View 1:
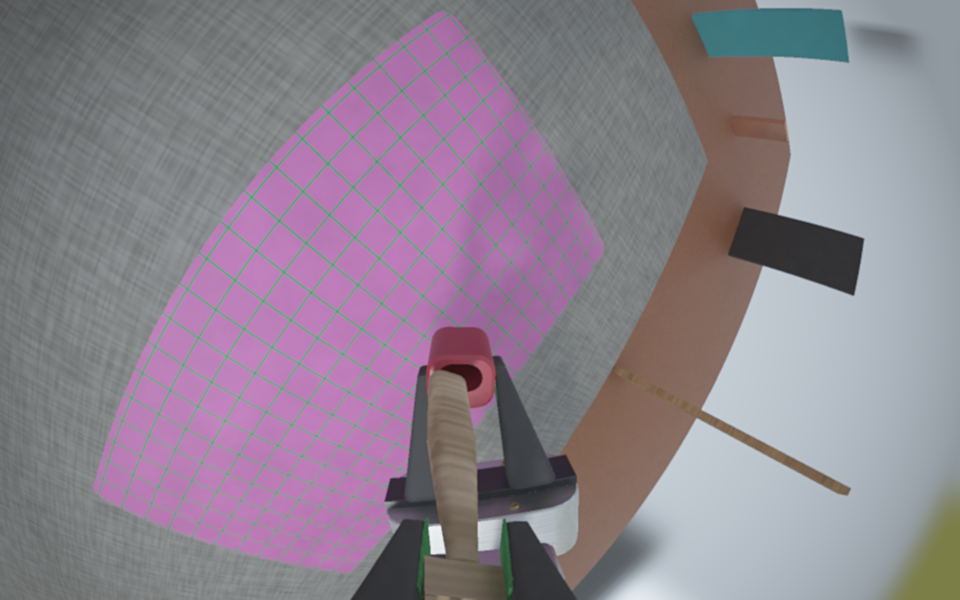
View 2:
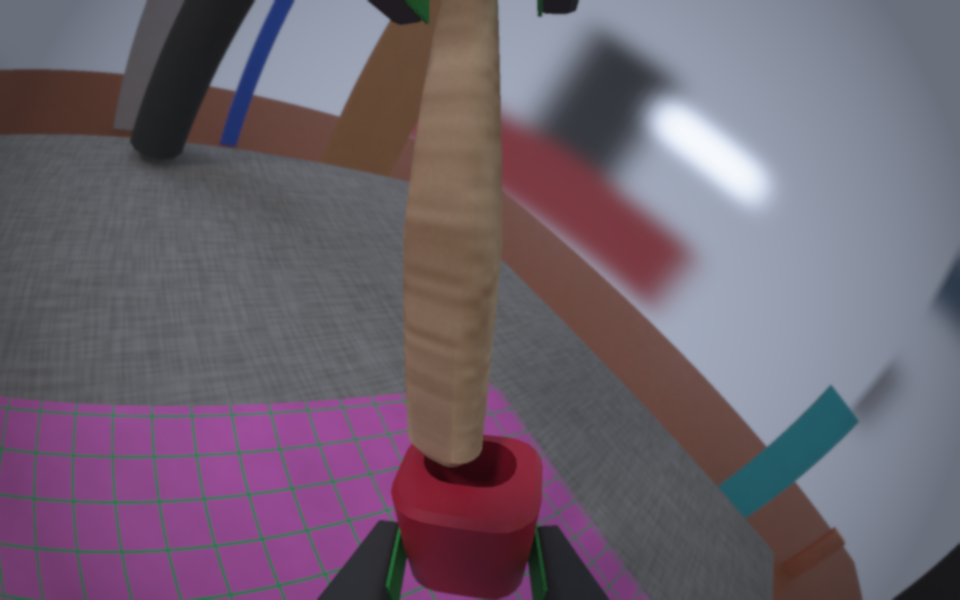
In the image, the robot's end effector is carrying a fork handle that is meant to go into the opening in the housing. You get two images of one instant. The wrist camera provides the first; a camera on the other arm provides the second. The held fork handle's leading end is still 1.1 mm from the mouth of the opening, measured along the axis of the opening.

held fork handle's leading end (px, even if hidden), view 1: (447, 378)
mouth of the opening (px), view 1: (460, 378)
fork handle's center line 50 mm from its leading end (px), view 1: (452, 454)
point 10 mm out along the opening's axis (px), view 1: (460, 389)
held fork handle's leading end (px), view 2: (444, 453)
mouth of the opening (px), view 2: (470, 461)
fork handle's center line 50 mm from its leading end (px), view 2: (453, 204)
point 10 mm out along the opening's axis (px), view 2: (470, 426)
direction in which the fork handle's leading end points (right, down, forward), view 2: [-0.07, 0.92, 0.38]
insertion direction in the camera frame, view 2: [-0.02, 0.93, 0.37]
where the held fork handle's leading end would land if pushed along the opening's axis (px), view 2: (444, 456)
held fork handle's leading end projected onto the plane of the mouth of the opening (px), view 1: (447, 377)
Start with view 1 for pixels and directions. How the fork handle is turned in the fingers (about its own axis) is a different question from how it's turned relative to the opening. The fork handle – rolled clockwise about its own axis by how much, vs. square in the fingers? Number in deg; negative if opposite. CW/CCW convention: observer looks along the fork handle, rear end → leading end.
20
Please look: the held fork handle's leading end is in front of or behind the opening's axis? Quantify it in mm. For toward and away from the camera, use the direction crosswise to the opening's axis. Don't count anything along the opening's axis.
in front, 0.3 mm
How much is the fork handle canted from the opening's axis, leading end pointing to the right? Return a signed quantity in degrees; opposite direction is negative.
-3
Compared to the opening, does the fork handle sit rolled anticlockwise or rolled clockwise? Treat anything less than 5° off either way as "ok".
clockwise
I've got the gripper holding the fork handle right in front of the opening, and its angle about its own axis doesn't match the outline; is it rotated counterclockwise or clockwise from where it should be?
It's rotated 20° clockwise from where it should be.
